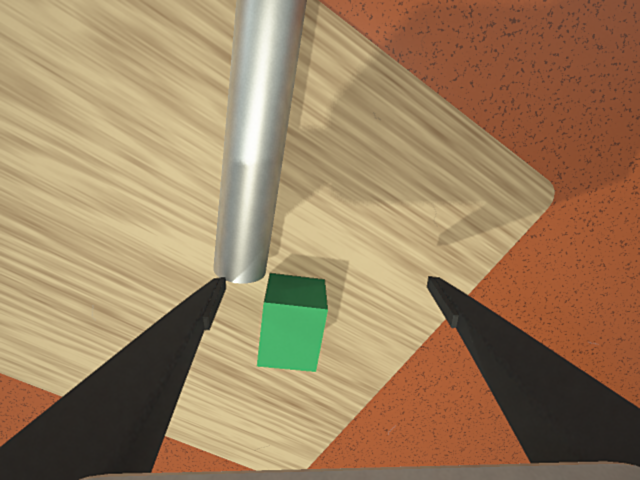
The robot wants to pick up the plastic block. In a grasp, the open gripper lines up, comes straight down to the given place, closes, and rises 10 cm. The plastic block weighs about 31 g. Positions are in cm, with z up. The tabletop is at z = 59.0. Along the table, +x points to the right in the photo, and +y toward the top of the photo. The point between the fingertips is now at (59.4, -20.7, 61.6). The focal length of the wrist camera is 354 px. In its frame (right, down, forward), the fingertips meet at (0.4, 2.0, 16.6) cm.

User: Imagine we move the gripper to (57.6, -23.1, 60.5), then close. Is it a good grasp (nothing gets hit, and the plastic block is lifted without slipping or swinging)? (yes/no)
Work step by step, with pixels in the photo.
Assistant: Open fingertips: (201, 313) and (382, 311)
Their height above the table: 1.5 cm
Way in: clear.
The fingers overlap it by 1.5 cm from their tips.
Width at the pads: 3.0 cm
Once gripped, the pads press on it about 5° from head-on.
Weight: about 31 g
Center of mass: (292, 321), 0.5 cm horizontally from the middle of where it's gripped
The pads can hold that.
Answer: yes
